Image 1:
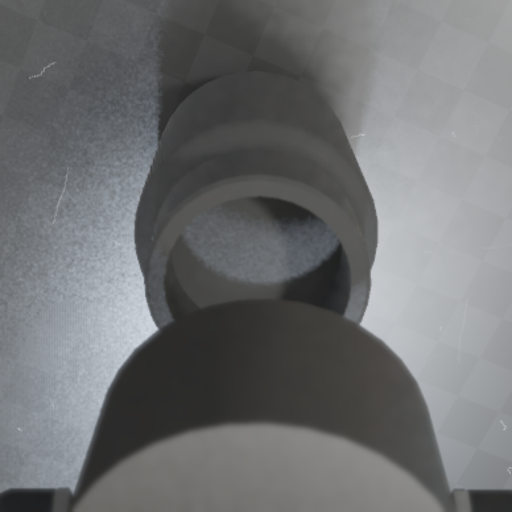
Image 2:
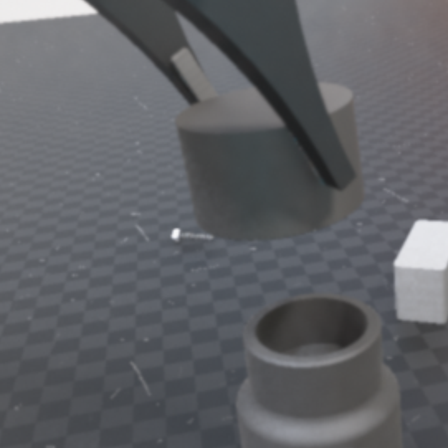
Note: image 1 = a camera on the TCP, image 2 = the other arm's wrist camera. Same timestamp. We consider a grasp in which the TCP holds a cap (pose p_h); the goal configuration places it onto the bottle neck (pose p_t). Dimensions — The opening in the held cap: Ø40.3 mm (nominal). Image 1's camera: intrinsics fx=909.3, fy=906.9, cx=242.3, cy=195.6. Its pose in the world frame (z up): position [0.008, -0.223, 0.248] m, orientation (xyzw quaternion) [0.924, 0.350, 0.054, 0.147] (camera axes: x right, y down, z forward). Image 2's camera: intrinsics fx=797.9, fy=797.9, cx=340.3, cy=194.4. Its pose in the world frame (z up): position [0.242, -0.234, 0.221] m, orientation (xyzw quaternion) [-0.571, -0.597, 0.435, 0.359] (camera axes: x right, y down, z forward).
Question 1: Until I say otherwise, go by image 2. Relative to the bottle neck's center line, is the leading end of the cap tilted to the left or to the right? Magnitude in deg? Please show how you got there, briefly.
Leading end at (280, 204)
20 mm back along its center line: (268, 130)
If it were straight, that would be at (273, 130)
The difference has a component of 4.7 px to the left
At about 4.06 px/mm, that's 4.7 / 4.06 = 1.2 mm
Its back end leans asin(1.2 / 20) = 3° that way, so its leading end points to the right
So: 3° right
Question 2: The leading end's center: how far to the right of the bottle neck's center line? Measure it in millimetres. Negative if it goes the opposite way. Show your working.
Leading end at (280, 204), bottle neck at (311, 325)
Gap along the axis ≈ 38.3 mm
Pushed straight on, it lands at (293, 334)
Its miss has a component of 18.7 px to the left
Scale that way ≈ 3.63 px/mm
Offset = 18.7 / 3.63 = 5.2 mm
So: -5.2
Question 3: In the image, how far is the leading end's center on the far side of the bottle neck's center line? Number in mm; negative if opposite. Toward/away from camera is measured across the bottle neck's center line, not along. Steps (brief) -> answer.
Image 2: leading end at (280, 204), bottle neck at (311, 325)
Image 1: leading end at (264, 446), bottle neck at (257, 285)
Let g be the gap along the axis, d the offset away from image 2's camera, and s the offset to the right in image 2
s ≈ -5.1 mm
In image 2 it looks 31.1 mm out along the axis: 0.86 g + 0.51 d + 0.01 s = 31.1
In image 1 it looks 0.2 mm across the axis (right is positive): -0.84 d + 0.54 s = 0.2
Solving: g = 38.3 mm, d = -3.5 mm
So: -3.5
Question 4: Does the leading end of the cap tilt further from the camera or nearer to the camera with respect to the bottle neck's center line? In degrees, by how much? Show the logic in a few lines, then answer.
If it were straight, the cap would be seen about 68° from end-on
It's seen about 69° from end-on
Its back end leans 69 - 68 = 1° further from the camera, so its leading end points nearer to the camera
So: 1° nearer
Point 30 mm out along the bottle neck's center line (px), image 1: (260, 373)
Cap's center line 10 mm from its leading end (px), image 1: (262, 497)
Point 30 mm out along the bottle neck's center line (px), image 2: (302, 226)
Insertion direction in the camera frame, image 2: [0.07, 0.93, 0.36]
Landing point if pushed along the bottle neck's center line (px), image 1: (259, 318)
